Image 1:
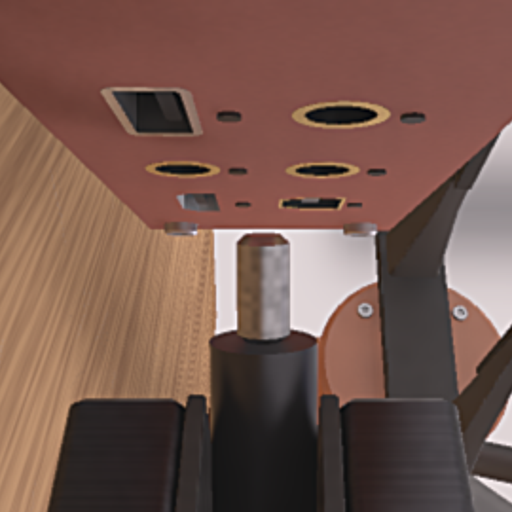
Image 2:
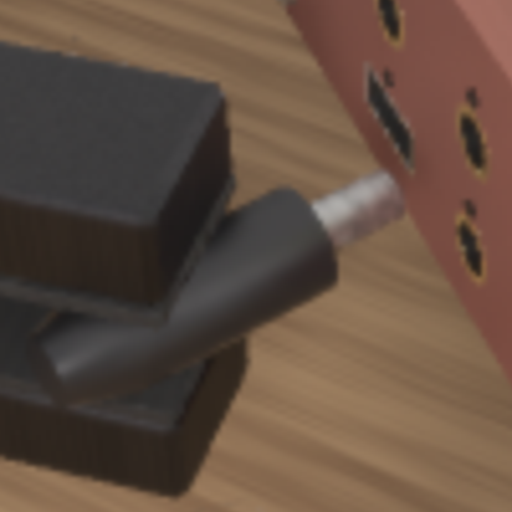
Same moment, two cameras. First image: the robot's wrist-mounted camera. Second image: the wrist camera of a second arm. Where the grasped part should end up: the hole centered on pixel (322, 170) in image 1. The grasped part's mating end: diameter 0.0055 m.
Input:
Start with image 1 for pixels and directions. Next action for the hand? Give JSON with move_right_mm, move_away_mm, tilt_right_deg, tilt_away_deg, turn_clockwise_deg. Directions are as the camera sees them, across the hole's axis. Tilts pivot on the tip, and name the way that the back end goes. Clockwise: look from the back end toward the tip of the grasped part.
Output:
{"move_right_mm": 6.1, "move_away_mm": 2.9, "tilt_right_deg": 0, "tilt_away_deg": -14, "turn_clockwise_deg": 0}
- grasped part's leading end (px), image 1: (262, 234)
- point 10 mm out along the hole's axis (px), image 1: (322, 265)
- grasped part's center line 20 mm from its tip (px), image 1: (264, 423)
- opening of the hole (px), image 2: (473, 142)
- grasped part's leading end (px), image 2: (394, 191)
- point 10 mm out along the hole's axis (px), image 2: (377, 170)
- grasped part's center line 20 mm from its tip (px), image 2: (227, 278)
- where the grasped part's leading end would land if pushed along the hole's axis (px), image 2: (461, 172)
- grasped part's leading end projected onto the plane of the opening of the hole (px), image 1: (262, 164)
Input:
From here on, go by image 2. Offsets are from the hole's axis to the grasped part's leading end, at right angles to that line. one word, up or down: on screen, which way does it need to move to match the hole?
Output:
up
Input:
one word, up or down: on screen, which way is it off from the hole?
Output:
down
